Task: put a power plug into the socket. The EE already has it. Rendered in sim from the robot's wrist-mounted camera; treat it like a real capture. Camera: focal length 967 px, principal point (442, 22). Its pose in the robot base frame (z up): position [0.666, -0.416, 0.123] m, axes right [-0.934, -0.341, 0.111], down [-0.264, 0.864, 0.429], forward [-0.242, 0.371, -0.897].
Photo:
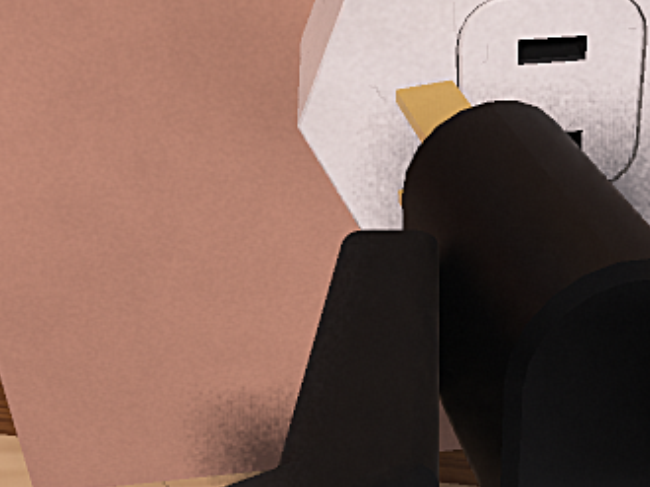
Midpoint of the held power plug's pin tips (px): (423, 140)
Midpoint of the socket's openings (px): (550, 98)
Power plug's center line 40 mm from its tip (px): (596, 411)
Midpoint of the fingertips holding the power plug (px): (556, 329)
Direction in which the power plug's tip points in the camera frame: [-0.34, -0.40, 0.85]
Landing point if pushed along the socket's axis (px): (418, 108)
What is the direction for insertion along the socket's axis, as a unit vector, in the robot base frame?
[0.00, 0.00, -1.00]
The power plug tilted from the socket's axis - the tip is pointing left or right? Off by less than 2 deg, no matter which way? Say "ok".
Left
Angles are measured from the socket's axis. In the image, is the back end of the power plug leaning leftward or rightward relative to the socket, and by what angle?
Rightward, 13.0°
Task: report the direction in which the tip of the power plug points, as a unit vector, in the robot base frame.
[0.21, 0.09, -0.97]
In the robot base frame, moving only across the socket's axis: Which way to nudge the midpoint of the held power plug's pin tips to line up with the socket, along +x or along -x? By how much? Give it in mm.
-x, 14.6 mm
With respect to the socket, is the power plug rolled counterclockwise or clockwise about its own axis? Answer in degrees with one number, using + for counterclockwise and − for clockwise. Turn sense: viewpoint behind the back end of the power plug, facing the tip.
-1.2
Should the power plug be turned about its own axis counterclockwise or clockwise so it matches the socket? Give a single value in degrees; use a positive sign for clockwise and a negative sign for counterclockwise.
-1.2
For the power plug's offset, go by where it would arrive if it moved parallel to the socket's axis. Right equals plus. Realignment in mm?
15.2 mm
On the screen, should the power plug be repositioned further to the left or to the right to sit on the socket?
It should be repositioned further to the right.
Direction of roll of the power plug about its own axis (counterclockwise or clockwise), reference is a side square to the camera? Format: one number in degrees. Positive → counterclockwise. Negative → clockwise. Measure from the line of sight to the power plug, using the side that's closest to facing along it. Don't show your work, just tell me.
-26.7
